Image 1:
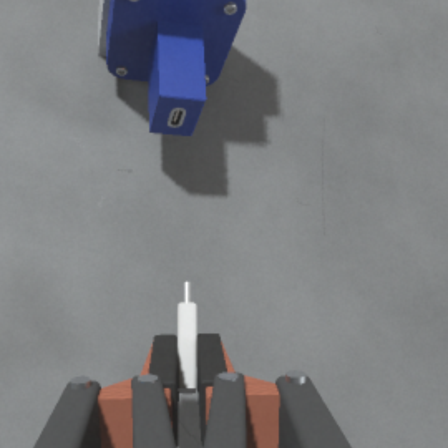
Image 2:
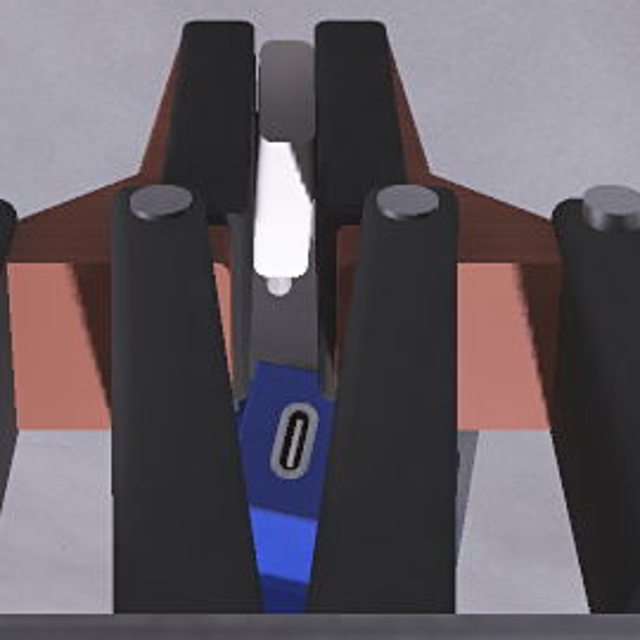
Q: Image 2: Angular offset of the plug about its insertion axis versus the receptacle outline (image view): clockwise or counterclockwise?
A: counterclockwise

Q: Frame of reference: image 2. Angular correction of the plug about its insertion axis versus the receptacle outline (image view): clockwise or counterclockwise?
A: clockwise

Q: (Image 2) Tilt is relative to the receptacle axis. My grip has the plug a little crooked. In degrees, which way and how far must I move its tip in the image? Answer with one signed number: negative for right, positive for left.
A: -2°

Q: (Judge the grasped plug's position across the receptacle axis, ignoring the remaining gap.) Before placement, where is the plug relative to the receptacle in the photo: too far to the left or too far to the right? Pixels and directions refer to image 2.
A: It's too far to the left.

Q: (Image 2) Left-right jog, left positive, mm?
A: -1.5 mm

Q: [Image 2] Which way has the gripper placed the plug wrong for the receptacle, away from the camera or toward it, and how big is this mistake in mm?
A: Toward the camera, 6.7 mm.
